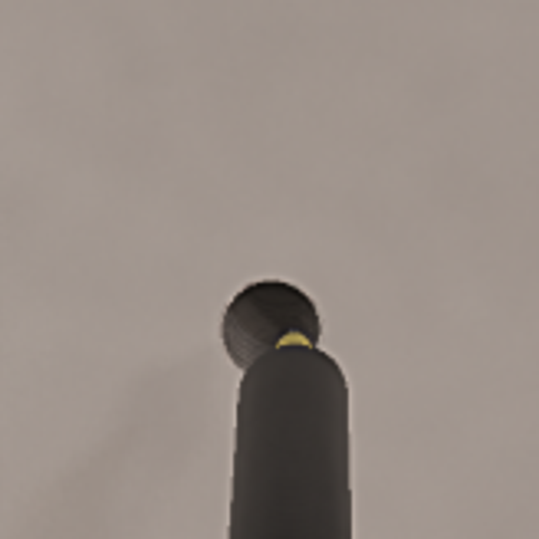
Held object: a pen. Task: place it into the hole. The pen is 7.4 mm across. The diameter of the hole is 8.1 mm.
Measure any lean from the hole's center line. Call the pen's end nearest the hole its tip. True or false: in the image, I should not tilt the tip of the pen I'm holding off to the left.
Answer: True
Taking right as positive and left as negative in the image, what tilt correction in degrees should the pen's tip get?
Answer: 2.8°
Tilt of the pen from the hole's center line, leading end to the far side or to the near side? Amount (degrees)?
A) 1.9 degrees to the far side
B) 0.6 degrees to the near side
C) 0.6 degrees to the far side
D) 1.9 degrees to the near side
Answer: D
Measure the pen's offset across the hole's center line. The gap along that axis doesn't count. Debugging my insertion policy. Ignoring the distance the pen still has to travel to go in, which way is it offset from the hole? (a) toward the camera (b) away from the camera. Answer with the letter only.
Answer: a
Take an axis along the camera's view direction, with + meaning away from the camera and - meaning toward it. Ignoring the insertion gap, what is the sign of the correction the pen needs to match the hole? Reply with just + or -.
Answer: +
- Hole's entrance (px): [270, 332]
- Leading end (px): [293, 333]
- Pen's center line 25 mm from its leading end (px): [290, 508]
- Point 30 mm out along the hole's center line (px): [244, 499]
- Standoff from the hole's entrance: 20.1 mm
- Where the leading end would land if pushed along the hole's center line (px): [307, 234]
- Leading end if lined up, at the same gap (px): [254, 438]
